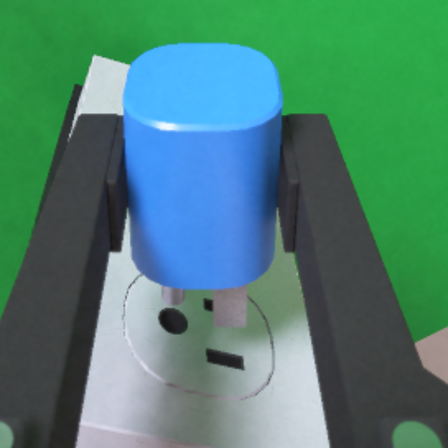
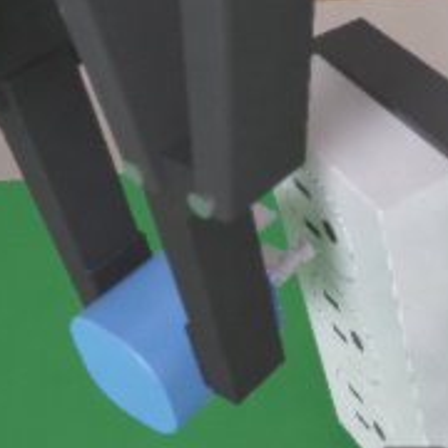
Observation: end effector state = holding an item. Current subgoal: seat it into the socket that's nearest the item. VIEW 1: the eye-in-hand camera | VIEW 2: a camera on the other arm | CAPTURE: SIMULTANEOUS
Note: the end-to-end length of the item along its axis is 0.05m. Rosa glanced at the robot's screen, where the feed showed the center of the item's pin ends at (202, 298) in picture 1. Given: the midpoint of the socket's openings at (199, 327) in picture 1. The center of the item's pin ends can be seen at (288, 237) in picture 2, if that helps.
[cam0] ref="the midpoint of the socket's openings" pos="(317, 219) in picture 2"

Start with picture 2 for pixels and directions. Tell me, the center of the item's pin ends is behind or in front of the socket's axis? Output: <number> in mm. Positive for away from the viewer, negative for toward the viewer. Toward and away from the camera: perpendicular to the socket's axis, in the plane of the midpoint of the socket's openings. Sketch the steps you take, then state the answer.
Picture 2: tip at (288, 237), socket at (317, 219)
Picture 1: tip at (202, 298), socket at (199, 327)
Let g be the gap along the axis, d the offset away from picture 2's camera, and s the offset downward in picture 2
s ≈ 0.7 mm
In picture 2 it looks 7.8 mm out along the axis: 0.96 g + 0.27 d = 7.8
In picture 1 it looks -1.9 mm across the axis (right is positive): 0.45 d - 0.89 s = -1.9
Solving: g = 8.9 mm, d = -2.8 mm
=> -2.8

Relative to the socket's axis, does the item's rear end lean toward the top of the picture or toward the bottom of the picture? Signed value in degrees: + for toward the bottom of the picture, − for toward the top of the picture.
12

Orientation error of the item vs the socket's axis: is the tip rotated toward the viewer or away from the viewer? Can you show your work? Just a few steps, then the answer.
If it were straight, the item would be seen about 76° from end-on
It's seen about 61° from end-on
Its rear end leans 76 - 61 = 15° toward the viewer, so its tip points away from the viewer
=> Away
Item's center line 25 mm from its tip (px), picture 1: (202, 197)
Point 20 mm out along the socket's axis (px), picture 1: (233, 254)
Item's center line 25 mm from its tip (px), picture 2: (211, 302)
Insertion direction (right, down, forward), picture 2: [0.80, -0.45, 0.39]
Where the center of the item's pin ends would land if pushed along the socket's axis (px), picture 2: (322, 220)
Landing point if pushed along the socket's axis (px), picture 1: (188, 329)

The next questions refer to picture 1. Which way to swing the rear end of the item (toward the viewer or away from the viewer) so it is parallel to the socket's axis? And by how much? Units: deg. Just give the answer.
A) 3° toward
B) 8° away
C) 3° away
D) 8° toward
B
